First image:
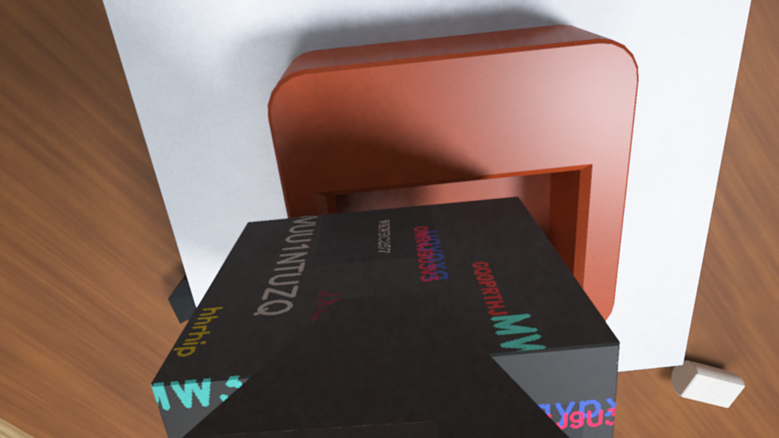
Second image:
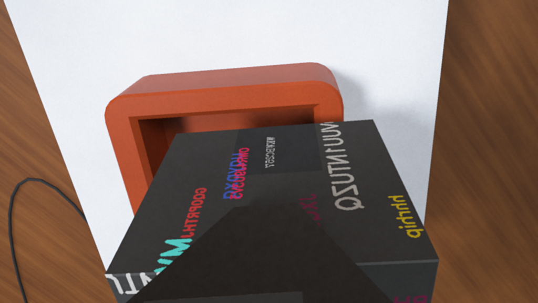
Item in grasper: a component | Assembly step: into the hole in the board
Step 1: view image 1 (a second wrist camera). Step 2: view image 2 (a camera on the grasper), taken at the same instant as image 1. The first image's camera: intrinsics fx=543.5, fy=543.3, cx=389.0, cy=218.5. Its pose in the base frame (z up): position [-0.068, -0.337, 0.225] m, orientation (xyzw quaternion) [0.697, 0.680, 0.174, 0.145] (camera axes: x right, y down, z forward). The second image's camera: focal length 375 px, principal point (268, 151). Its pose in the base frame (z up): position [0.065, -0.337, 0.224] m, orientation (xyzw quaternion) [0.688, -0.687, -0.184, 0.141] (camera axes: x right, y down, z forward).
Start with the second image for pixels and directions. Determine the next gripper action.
Tilt the component's tail end 2.5° left and 3.8° to the near side, pivoting on its leading end. Shift the component 16.6 mm left and 4.7 mm to the far side. Then slide it straight in.
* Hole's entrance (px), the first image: (457, 258)
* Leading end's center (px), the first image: (390, 285)
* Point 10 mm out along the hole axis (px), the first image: (464, 280)
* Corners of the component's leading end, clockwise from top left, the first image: (248, 221), (517, 195), (518, 342), (277, 364)
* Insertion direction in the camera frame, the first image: [-0.05, -0.44, 0.90]
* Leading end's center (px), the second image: (278, 178)
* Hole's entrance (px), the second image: (230, 167)
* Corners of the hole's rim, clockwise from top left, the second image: (135, 121), (314, 109), (318, 209), (160, 216)
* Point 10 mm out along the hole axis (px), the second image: (226, 182)
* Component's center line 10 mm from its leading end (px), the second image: (277, 196)
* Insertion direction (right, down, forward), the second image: [0.06, -0.45, 0.89]
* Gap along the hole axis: 8.9 mm
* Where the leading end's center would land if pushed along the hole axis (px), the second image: (279, 165)
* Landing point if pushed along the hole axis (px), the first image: (388, 265)
